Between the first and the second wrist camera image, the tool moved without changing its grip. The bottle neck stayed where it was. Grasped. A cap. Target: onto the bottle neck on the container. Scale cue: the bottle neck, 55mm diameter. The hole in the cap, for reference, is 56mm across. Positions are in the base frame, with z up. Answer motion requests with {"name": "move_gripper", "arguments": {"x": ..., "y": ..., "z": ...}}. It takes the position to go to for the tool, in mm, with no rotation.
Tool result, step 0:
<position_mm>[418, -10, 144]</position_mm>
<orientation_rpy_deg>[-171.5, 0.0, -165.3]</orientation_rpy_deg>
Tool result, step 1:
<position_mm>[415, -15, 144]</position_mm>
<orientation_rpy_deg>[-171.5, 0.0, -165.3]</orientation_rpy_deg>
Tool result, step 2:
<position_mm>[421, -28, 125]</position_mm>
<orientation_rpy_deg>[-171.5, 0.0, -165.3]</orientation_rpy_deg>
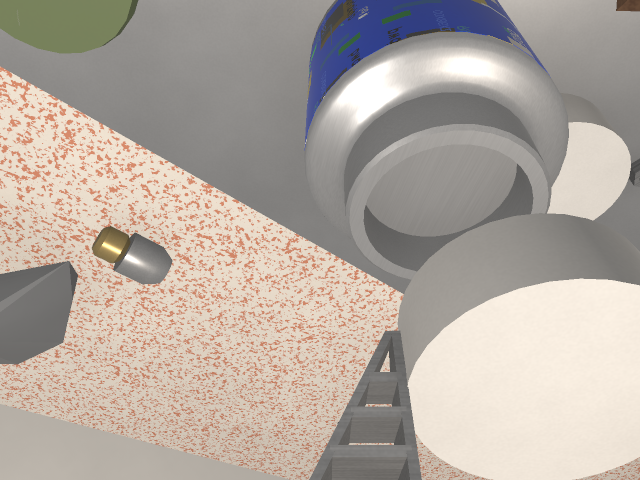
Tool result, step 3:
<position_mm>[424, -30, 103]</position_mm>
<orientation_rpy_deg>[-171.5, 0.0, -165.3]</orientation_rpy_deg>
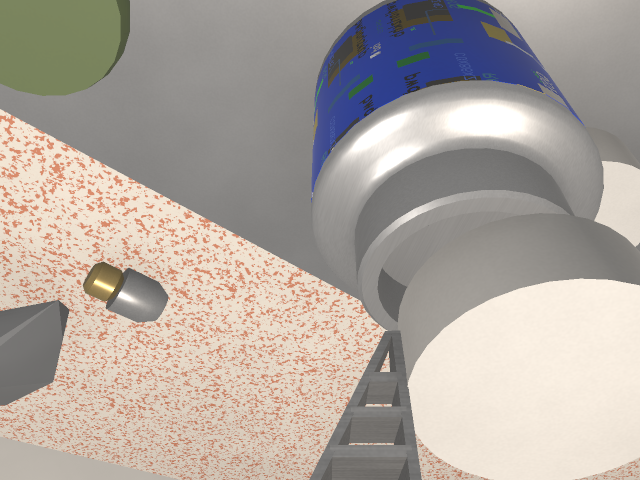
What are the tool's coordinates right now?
[424, -30, 103]
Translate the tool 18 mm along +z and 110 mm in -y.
{"name": "move_gripper", "arguments": {"x": 424, "y": -140, "z": 121}}
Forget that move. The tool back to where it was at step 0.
{"name": "move_gripper", "arguments": {"x": 418, "y": -10, "z": 144}}
